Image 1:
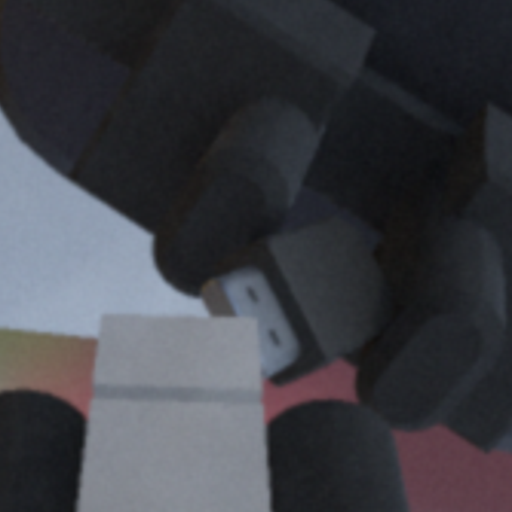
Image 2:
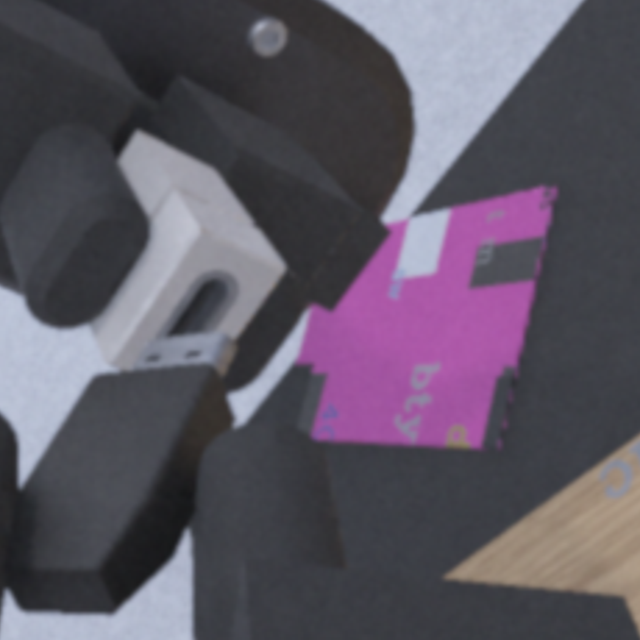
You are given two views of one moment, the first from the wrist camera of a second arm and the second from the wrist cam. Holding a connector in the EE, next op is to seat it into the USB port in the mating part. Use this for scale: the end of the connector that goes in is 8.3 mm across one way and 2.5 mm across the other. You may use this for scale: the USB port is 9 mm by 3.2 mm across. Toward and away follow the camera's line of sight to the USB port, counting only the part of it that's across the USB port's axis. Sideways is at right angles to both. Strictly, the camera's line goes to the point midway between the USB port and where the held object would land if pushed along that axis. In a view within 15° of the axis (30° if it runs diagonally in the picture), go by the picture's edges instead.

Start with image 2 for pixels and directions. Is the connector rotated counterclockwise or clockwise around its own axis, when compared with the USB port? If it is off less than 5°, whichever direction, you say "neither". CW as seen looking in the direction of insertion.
clockwise
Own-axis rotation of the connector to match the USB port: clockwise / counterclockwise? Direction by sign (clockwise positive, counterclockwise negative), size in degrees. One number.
-36
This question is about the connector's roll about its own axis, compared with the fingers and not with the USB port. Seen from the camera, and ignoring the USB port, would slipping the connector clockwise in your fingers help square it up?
Yes
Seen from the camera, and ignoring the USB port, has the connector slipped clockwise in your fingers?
No
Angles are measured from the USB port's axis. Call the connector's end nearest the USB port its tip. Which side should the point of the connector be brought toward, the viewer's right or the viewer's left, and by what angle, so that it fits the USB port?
The viewer's left, 31°
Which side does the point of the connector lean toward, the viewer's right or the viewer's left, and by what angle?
The viewer's right, 31°
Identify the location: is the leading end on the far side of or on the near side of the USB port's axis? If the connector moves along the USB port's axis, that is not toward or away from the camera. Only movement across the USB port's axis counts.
near side
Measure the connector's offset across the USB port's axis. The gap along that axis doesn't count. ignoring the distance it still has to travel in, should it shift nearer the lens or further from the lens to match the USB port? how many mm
further from the lens, 4 mm
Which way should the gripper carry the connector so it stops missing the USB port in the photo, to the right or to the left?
It should carry it to the right.
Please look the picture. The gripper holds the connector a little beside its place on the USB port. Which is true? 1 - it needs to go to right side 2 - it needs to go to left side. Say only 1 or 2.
1
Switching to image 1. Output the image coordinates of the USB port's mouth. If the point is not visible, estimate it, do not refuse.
(176, 407)
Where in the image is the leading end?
(232, 332)
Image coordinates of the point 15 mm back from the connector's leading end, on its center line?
(305, 296)
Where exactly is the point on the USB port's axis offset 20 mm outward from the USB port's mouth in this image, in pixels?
(180, 255)
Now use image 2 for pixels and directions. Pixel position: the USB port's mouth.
(195, 318)
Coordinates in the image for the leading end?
(190, 346)
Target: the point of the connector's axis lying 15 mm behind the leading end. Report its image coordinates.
(129, 458)
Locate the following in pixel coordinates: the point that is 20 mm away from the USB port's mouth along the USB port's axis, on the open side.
(269, 453)
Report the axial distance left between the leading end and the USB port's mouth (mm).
8
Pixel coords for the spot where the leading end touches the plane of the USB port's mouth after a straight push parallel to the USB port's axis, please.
(164, 296)
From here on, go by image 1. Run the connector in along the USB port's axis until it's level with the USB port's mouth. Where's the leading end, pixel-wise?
(235, 402)
